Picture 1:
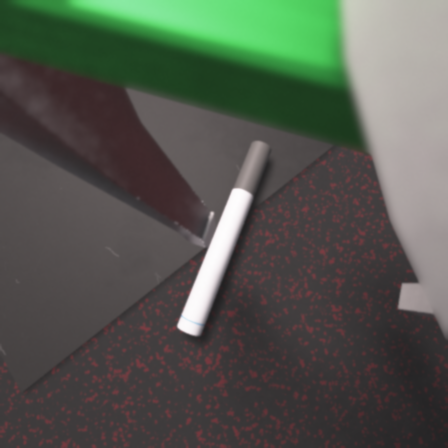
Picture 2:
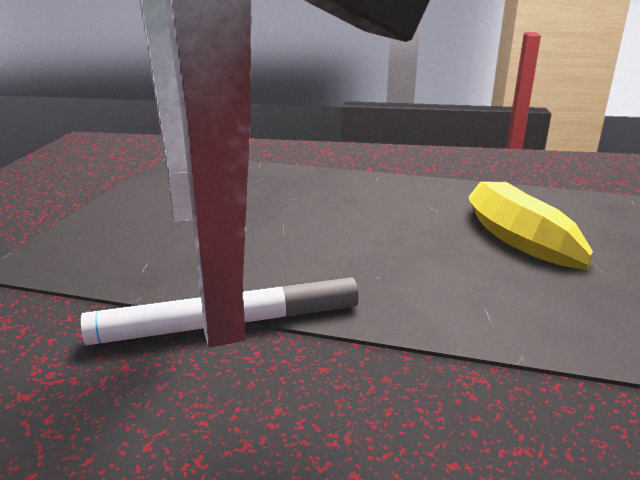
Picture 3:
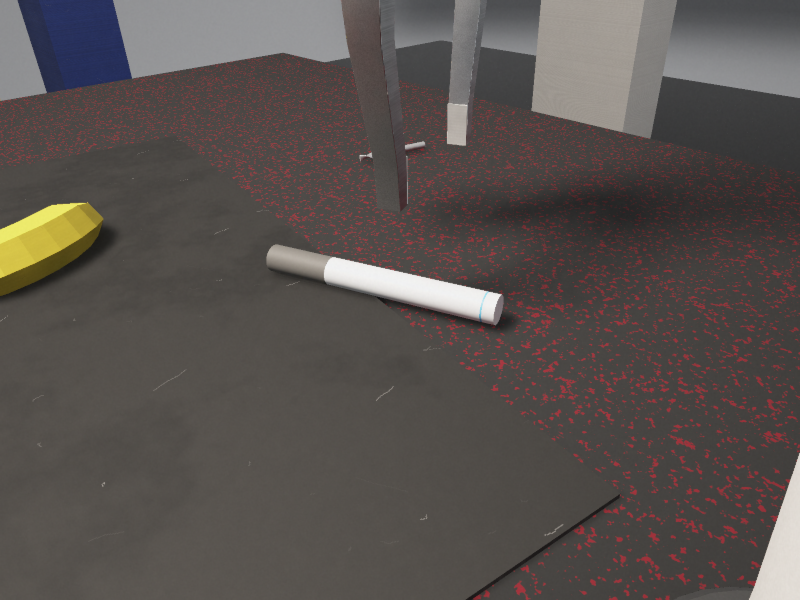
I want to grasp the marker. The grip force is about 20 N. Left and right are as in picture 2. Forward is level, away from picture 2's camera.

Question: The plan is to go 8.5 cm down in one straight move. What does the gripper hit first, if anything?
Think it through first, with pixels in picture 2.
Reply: Path of the gripper's tip: (201, 265) to (217, 421)
Height above the table: 5.9 cm to -2.6 cm
After 4.5 cm, a finger hits the marker at (184, 300).
Answer: The marker
